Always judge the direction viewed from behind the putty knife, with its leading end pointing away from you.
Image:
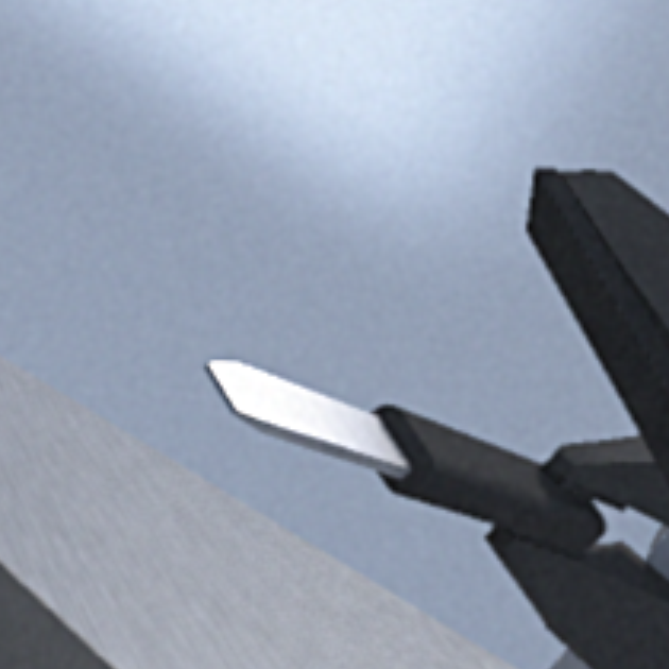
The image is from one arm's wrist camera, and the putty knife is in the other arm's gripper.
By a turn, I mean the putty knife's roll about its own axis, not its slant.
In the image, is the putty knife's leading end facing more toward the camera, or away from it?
Toward

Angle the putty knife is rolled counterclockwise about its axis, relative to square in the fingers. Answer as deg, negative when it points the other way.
14
